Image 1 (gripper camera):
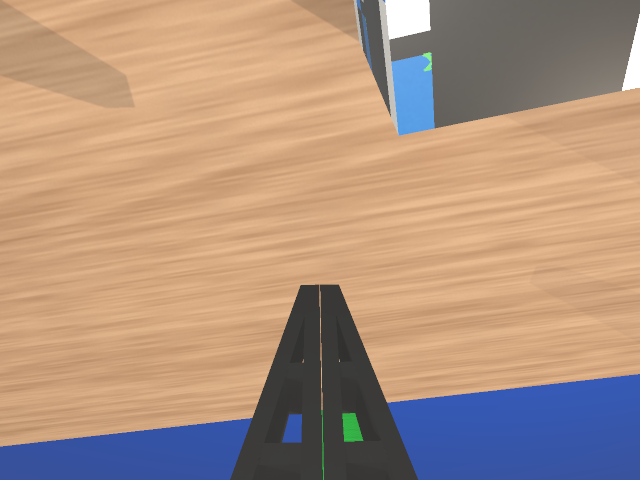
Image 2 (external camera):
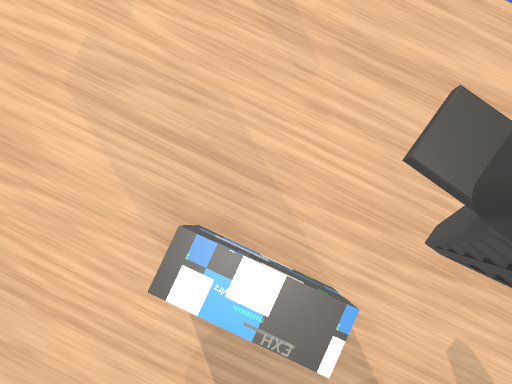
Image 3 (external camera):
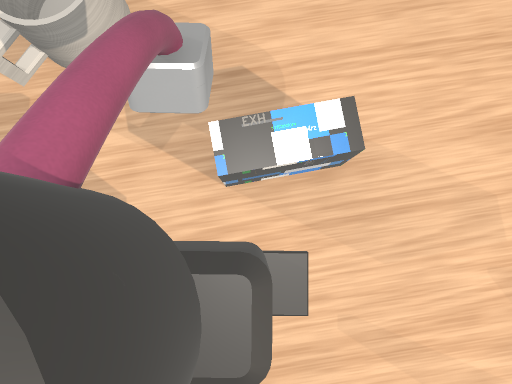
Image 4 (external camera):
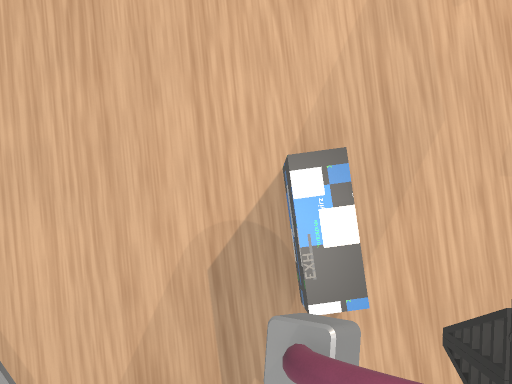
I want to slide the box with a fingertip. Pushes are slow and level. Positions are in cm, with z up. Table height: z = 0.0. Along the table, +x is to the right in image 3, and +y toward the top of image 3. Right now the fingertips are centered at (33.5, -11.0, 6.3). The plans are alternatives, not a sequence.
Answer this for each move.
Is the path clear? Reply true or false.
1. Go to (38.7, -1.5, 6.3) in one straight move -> false
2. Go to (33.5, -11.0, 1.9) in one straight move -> true
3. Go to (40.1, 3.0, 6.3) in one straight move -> false
